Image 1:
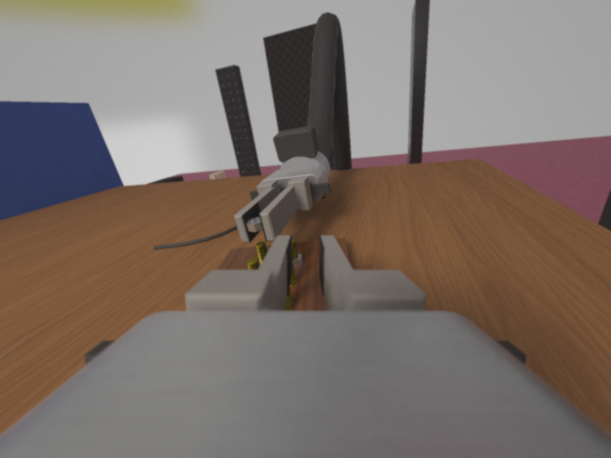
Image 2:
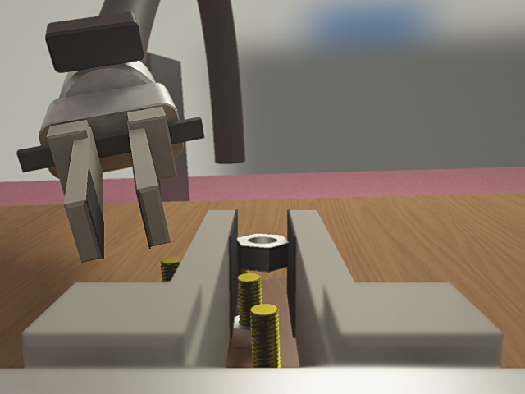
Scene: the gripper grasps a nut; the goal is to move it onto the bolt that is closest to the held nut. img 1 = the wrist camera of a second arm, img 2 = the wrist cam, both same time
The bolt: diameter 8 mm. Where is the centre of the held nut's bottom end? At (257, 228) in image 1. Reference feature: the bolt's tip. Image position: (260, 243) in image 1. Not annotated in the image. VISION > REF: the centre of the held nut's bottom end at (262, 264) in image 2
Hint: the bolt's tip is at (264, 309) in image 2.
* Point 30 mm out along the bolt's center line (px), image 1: (252, 209)
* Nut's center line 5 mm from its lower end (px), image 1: (256, 222)
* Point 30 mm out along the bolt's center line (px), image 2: (259, 203)
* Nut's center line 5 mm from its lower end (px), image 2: (262, 246)
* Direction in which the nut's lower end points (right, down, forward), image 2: [0.00, 0.99, 0.17]
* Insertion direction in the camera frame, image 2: [0.04, 0.98, 0.19]
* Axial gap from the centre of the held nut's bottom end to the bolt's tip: 13.2 mm
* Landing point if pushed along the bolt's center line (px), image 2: (264, 310)
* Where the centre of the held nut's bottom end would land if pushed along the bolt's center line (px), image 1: (261, 243)
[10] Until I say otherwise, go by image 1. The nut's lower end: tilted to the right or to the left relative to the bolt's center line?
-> Right
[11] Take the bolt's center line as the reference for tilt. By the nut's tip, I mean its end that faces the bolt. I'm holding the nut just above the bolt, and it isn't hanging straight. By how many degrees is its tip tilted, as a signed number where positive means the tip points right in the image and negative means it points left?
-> 3°
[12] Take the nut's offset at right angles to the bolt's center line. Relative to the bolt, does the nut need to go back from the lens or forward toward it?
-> Forward toward the lens, 0.9 mm.
